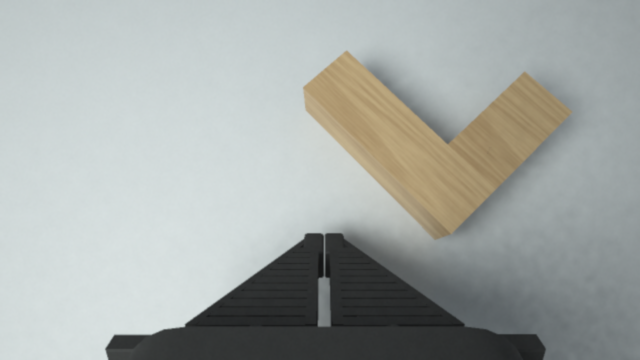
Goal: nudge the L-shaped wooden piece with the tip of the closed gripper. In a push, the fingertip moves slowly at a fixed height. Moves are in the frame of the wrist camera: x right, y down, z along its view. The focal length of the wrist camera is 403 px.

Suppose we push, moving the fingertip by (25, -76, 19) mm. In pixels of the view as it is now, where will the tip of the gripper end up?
(377, 72)

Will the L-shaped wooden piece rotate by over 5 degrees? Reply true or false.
true
